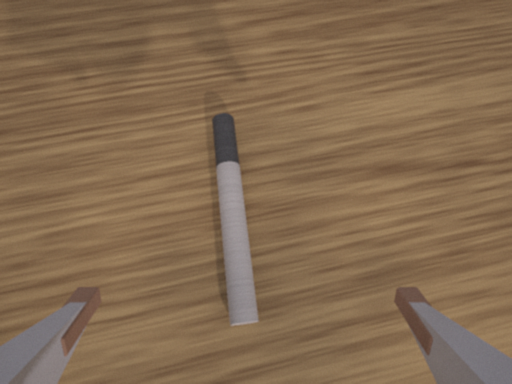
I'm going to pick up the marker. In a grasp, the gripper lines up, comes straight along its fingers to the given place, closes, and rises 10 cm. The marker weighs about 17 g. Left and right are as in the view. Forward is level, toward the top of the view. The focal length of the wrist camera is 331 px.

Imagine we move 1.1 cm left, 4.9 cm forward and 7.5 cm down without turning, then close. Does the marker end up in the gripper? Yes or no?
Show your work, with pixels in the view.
Open fingertips: (148, 229) and (316, 230)
Their height above the table: 0.7 cm
Way in: clear.
The fingers overlap it by 1.4 cm from their tips.
Width at the pads: 1.6 cm
Once gripped, the pads press on it about 10° from head-on.
Weight: about 17 g
Center of mass: (232, 207)
The pads can hold that.
Answer: Yes

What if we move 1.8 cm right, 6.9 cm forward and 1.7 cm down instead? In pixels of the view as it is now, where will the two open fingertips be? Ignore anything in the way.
(179, 154) and (393, 156)

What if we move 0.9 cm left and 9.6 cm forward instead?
(121, 87) and (341, 90)

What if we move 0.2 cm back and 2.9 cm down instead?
(126, 308) and (368, 308)
